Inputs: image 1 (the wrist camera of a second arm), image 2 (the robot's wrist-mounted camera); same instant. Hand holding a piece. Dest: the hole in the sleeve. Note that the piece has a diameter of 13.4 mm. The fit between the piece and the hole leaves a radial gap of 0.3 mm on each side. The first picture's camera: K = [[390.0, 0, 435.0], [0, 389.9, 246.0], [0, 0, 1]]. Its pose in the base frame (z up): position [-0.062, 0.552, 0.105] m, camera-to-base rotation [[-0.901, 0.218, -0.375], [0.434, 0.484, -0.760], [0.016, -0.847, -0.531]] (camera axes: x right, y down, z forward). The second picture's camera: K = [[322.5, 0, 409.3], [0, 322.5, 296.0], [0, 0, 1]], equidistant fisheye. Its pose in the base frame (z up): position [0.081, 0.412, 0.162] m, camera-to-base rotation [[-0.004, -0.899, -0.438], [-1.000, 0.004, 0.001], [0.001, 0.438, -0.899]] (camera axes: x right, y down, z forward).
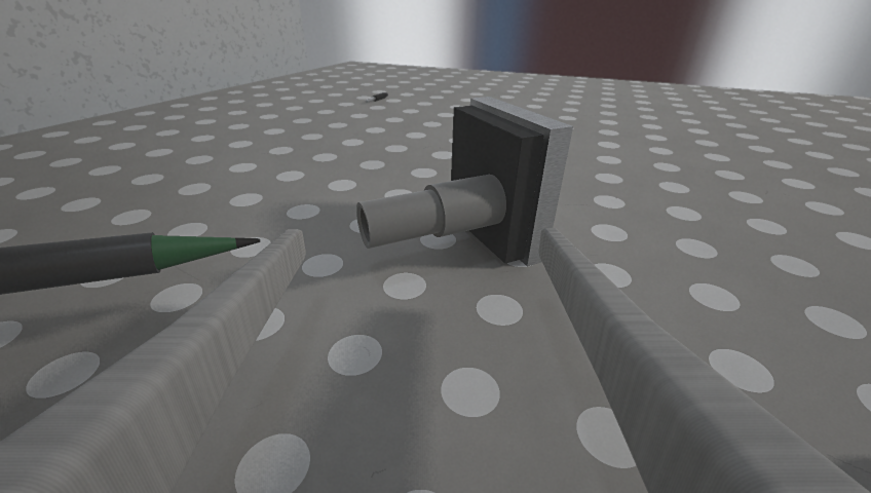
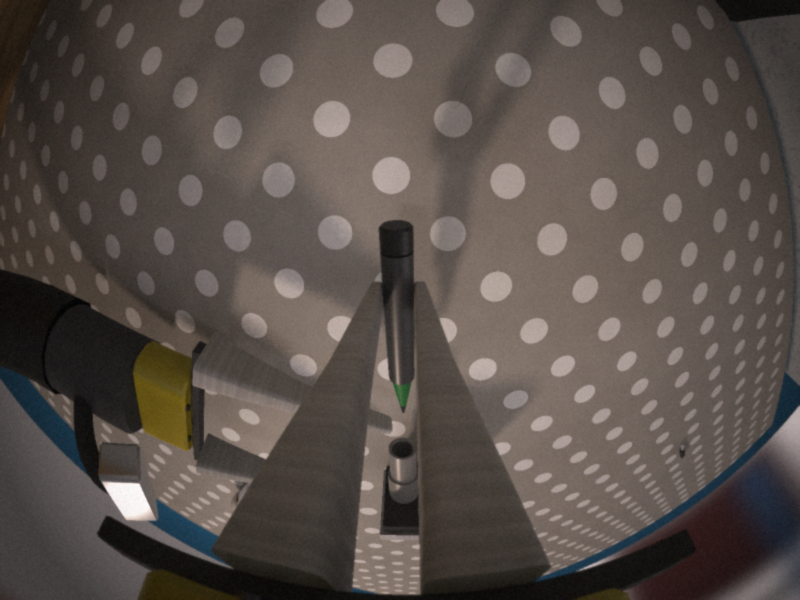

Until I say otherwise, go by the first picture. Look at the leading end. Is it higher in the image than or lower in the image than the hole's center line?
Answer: higher

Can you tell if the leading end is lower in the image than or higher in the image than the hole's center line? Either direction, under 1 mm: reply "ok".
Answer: higher

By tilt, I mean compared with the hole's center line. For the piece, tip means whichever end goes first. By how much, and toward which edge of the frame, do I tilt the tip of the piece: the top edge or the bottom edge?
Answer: 5° toward the top edge

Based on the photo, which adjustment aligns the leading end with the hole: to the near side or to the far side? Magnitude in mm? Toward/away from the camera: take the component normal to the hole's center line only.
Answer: 0 mm

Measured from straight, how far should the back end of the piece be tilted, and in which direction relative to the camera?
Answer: 3°, away from the camera
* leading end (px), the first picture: (260, 240)
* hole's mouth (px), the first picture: (363, 225)
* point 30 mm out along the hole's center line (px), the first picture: (284, 241)
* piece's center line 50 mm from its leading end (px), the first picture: (82, 261)
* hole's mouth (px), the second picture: (402, 448)
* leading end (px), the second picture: (403, 412)
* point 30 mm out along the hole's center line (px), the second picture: (401, 418)
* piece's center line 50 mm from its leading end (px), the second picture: (400, 348)
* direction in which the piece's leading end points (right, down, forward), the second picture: [0.01, 0.85, 0.53]
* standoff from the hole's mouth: 38 mm
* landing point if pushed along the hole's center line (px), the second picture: (404, 450)
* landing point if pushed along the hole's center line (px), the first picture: (361, 220)

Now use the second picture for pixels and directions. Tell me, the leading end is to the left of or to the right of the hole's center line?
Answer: right

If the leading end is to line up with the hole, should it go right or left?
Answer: left

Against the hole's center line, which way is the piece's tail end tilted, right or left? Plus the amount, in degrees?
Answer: left, 1°

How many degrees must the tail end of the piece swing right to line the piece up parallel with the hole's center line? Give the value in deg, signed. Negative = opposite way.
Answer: 1
